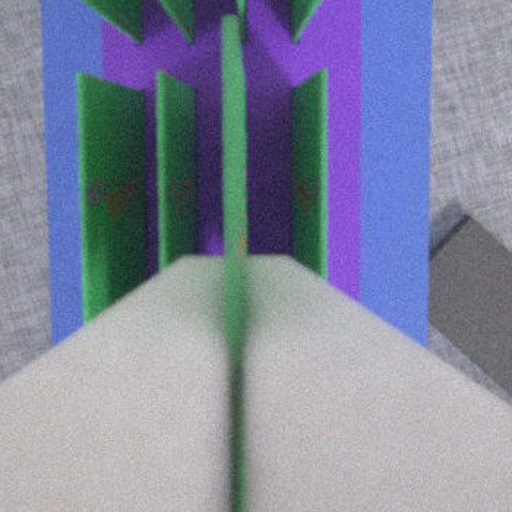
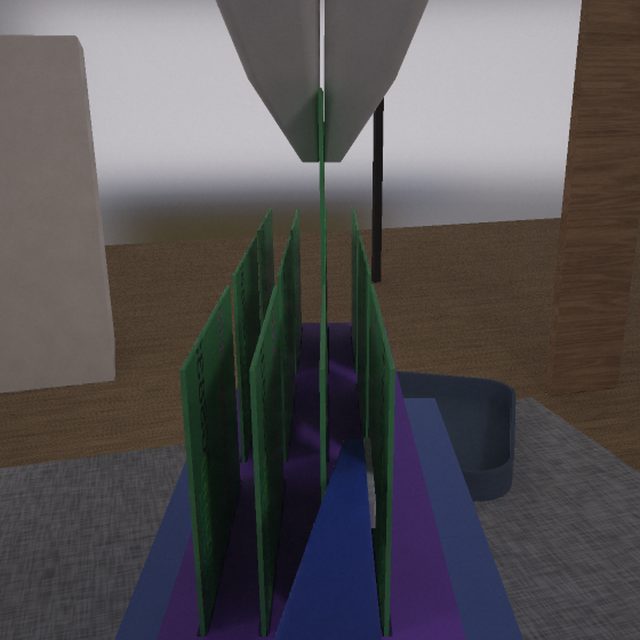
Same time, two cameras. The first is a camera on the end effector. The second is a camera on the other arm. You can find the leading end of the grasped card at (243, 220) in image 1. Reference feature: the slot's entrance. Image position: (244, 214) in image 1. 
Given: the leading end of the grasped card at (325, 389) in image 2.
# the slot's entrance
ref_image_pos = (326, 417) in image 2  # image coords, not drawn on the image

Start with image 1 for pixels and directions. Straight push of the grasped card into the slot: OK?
Yes. It's lined up and straight, so guide it straight in.
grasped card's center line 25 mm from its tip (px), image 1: (242, 243)
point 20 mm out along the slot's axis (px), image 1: (243, 229)
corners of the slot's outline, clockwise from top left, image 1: (240, 94), (246, 93), (248, 331), (242, 331)
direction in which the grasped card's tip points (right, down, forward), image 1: [0.05, -0.08, 1.00]
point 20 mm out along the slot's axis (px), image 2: (325, 356)
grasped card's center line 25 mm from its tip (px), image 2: (324, 310)
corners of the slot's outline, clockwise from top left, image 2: (324, 385), (328, 385), (328, 459), (323, 459)
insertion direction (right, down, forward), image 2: [0.01, 0.95, 0.31]
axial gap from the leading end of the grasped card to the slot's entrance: 9.3 mm
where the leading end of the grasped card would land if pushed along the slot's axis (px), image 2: (326, 417)
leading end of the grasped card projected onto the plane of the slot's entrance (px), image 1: (244, 214)

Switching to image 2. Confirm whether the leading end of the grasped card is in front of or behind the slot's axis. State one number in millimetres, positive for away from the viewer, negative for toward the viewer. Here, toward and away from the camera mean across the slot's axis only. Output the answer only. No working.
0.1

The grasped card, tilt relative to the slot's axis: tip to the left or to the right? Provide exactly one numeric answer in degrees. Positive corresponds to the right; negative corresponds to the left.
0
